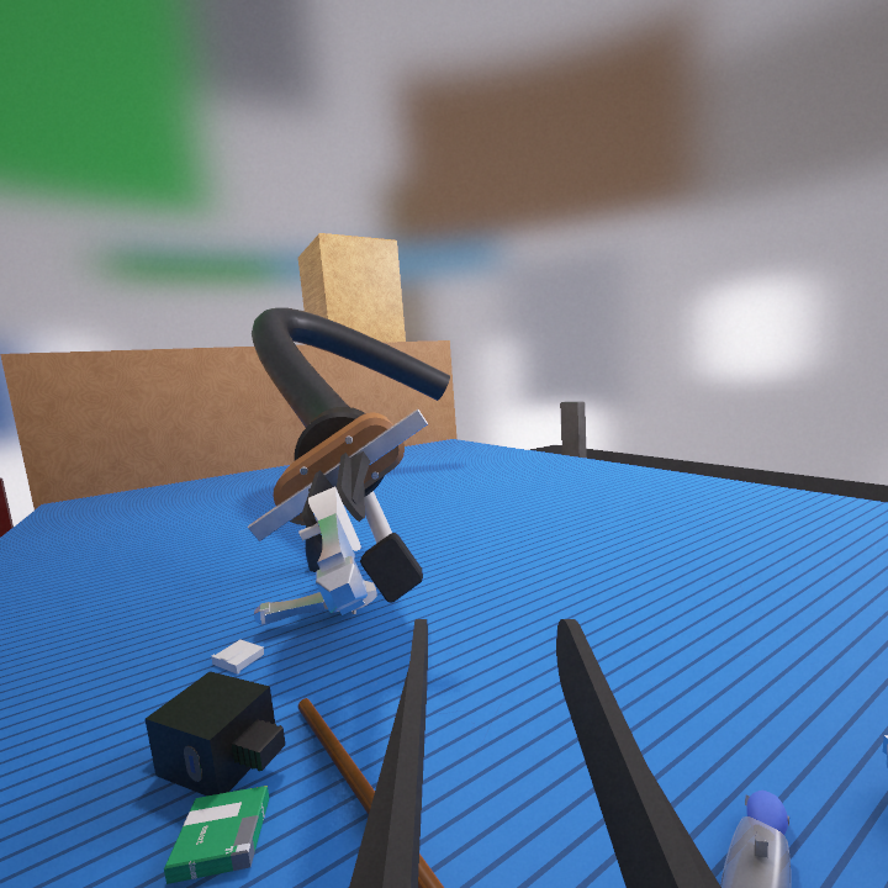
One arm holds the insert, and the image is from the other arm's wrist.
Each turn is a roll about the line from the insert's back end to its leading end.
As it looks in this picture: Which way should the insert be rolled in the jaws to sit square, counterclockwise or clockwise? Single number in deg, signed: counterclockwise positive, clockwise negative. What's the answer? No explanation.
+13
